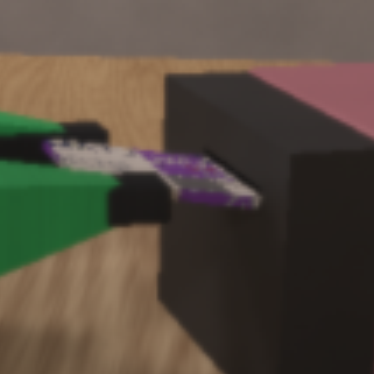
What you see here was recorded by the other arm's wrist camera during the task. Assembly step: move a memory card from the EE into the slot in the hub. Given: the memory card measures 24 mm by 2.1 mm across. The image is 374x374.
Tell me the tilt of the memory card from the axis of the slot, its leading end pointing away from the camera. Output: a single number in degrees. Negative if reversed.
4
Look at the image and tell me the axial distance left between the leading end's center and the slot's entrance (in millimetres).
1.7 mm
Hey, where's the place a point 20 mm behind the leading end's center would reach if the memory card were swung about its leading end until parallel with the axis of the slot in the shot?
(124, 188)
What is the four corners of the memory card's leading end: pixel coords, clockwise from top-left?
(206, 156), (261, 197), (259, 208), (204, 167)
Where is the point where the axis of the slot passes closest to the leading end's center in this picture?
(222, 176)
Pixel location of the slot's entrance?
(231, 175)
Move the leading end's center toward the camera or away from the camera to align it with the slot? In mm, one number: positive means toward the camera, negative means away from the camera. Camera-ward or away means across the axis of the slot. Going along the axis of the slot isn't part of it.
-3.8
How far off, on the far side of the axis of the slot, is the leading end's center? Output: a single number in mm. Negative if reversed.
-3.8
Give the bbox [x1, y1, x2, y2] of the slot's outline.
[204, 147, 261, 207]
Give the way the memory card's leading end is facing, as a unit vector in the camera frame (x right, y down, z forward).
[0.97, 0.12, 0.20]
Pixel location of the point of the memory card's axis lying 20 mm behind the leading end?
(126, 170)
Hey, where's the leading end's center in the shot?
(231, 181)
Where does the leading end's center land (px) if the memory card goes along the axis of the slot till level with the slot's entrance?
(240, 181)
